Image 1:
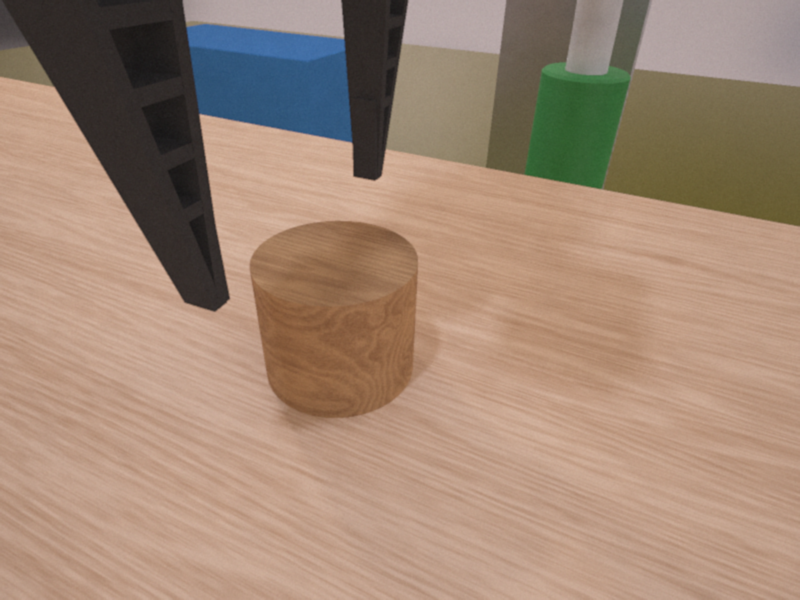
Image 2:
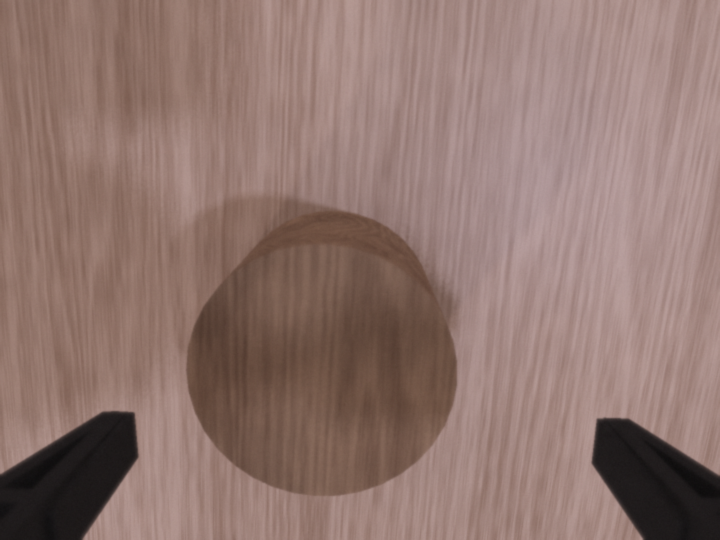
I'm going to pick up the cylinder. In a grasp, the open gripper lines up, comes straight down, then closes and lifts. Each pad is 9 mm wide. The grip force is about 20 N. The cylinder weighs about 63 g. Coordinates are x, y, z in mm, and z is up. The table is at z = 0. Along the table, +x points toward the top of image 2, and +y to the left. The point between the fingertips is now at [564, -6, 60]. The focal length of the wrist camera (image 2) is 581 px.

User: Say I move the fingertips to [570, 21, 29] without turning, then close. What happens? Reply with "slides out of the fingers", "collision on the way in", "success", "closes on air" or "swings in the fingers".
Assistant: collision on the way in

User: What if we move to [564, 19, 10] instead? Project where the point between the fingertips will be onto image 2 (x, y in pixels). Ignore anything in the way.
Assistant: [267, 337]

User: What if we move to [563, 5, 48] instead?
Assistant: [305, 407]
